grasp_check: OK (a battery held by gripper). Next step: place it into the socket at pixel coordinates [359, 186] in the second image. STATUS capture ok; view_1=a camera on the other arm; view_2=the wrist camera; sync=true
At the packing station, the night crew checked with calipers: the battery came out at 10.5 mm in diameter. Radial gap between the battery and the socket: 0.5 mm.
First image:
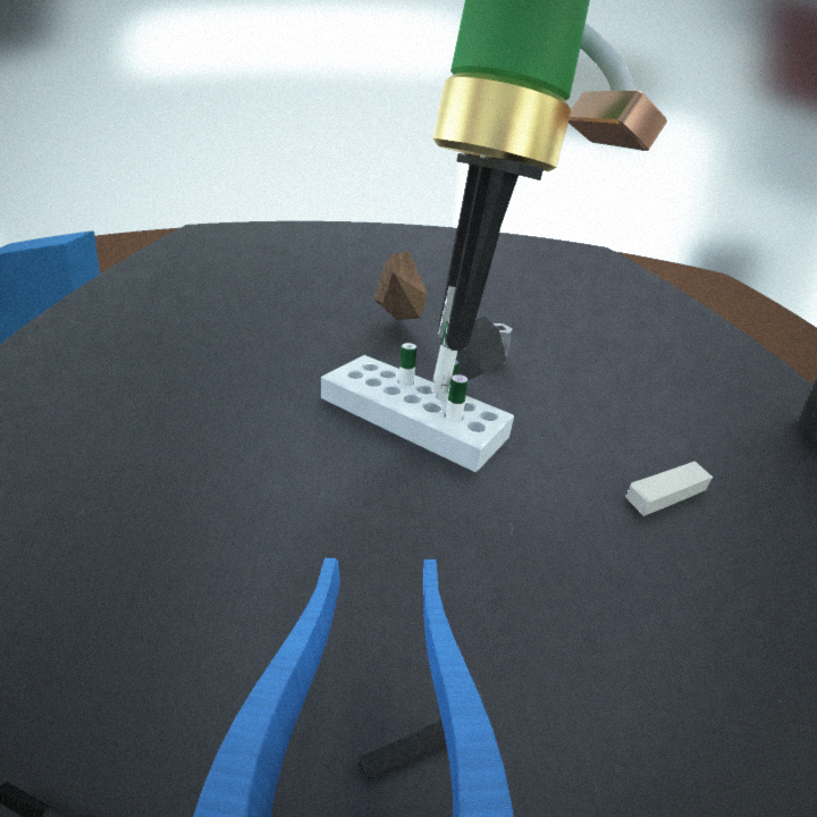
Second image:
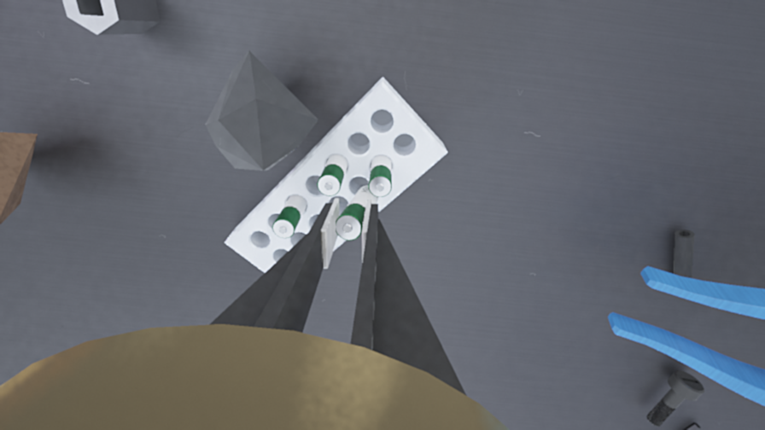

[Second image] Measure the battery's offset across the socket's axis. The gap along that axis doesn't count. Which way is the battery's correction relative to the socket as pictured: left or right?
Left
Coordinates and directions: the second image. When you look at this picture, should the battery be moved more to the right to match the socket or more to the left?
left
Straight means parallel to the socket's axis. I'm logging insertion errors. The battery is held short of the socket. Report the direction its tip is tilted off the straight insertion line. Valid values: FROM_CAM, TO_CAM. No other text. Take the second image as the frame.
FROM_CAM
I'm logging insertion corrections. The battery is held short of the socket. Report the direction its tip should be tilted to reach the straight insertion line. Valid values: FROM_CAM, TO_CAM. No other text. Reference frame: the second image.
TO_CAM
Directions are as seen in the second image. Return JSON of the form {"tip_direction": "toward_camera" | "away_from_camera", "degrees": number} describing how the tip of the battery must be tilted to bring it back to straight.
{"tip_direction": "toward_camera", "degrees": 7}
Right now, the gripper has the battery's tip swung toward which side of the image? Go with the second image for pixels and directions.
Right
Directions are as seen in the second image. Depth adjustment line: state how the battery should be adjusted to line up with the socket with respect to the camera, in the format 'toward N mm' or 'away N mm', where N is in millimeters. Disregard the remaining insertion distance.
away 2 mm
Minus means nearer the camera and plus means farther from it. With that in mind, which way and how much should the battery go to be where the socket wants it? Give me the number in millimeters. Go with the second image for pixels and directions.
+2 mm
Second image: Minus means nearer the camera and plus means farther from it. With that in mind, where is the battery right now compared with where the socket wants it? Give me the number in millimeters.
-2 mm
